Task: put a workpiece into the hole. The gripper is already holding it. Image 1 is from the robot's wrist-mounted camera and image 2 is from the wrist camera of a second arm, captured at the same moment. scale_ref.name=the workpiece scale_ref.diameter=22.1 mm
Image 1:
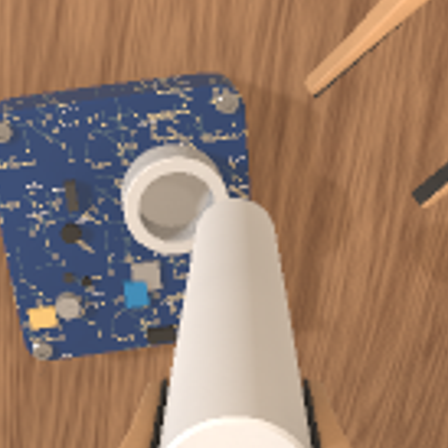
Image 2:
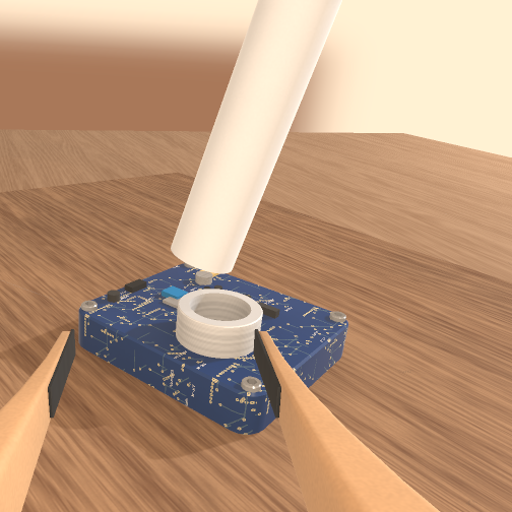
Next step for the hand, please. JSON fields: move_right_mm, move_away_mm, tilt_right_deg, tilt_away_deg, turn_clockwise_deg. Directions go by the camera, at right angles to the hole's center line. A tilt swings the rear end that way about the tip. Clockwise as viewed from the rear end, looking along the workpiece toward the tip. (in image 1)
{"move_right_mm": -13.0, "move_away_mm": -4.0, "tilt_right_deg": 6, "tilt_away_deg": 13, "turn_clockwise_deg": 0}
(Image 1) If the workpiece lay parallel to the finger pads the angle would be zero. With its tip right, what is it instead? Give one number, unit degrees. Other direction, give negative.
0.0
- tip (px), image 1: (235, 236)
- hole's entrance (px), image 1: (176, 207)
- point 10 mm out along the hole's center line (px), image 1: (181, 221)
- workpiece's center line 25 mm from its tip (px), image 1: (235, 262)
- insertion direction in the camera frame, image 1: [-0.18, -0.48, 0.86]
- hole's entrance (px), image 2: (220, 306)
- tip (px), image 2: (201, 257)
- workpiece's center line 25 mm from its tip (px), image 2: (227, 188)
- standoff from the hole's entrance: 2.27 cm
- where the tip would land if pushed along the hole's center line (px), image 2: (196, 317)
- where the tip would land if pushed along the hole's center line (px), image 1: (222, 204)
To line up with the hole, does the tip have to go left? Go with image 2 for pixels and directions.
no
